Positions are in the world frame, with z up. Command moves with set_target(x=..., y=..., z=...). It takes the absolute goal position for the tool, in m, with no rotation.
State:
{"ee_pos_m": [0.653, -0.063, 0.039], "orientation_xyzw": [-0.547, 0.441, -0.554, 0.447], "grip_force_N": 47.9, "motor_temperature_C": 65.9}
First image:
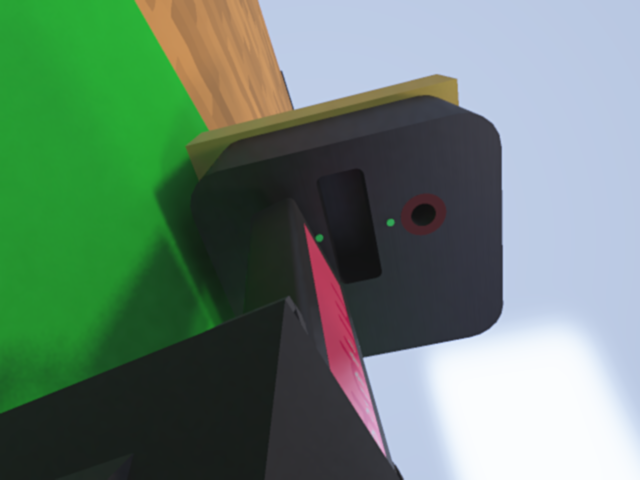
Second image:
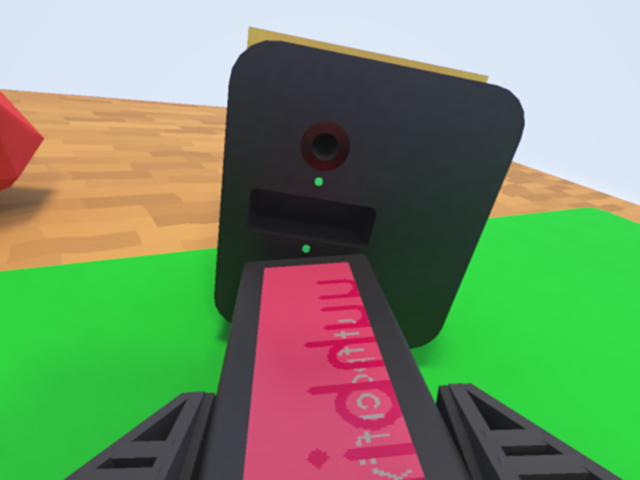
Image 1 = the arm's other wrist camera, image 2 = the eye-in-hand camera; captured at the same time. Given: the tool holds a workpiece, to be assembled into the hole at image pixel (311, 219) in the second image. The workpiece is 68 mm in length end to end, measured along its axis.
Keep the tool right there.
set_target(x=0.653, y=-0.063, z=0.039)
